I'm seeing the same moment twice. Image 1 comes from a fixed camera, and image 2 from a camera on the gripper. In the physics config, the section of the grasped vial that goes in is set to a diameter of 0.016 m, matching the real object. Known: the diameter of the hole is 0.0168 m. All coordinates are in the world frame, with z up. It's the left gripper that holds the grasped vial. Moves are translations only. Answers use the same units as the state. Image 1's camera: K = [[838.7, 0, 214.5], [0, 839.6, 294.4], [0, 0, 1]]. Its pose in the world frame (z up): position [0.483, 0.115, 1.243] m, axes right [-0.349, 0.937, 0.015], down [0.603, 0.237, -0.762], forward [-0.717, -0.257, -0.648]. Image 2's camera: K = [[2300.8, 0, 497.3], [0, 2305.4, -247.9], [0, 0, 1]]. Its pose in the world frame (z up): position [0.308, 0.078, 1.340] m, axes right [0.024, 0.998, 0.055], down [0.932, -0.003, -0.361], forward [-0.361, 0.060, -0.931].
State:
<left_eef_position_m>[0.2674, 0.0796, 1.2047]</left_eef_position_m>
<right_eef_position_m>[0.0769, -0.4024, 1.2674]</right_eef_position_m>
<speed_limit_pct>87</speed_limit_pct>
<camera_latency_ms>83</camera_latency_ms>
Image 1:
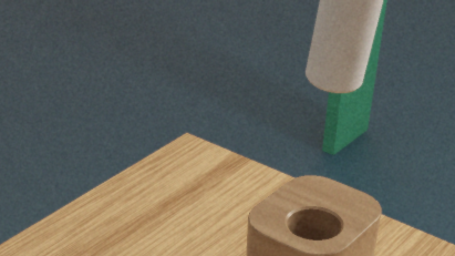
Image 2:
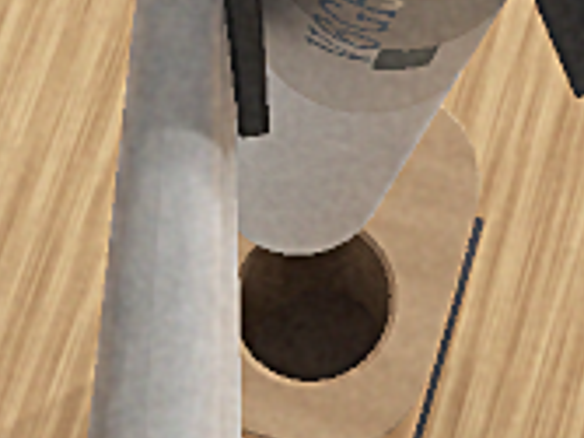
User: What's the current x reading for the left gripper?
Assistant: 0.2674 m
